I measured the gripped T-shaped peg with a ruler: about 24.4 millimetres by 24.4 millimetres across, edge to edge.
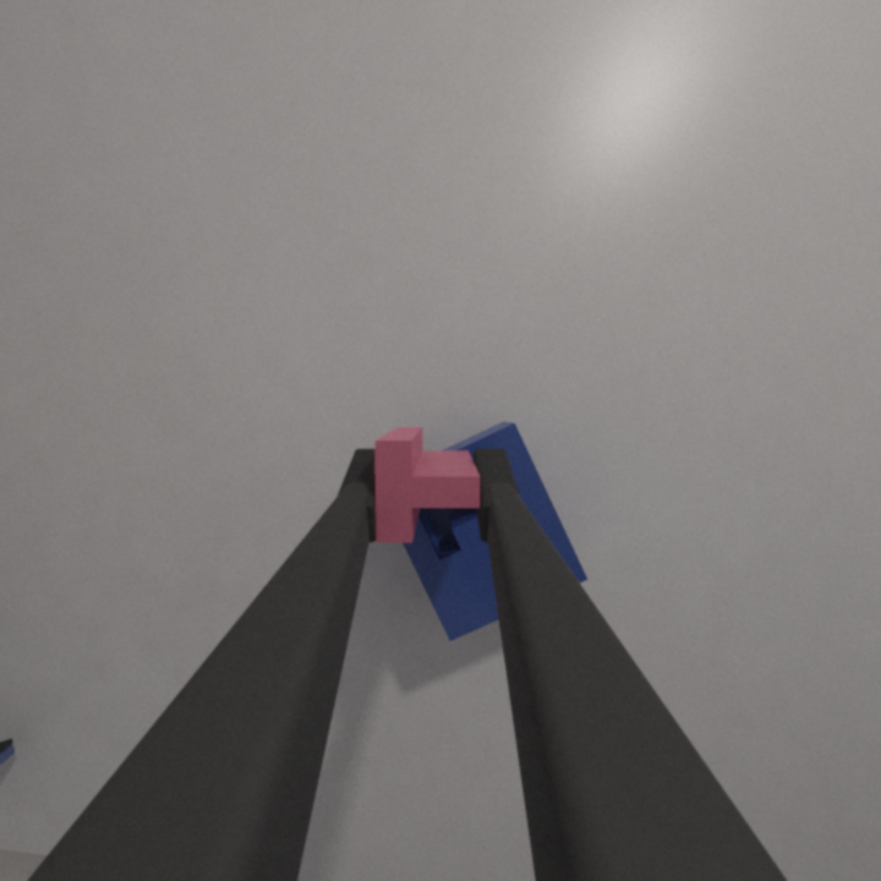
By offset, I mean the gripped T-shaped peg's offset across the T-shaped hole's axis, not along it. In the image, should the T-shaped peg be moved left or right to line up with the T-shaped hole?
Right
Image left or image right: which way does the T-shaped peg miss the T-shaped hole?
Image left
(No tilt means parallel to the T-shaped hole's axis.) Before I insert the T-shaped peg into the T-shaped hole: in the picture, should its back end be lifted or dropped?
Lifted
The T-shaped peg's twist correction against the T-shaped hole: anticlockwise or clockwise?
The twist correction is anticlockwise.
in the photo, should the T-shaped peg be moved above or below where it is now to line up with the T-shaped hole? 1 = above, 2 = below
2
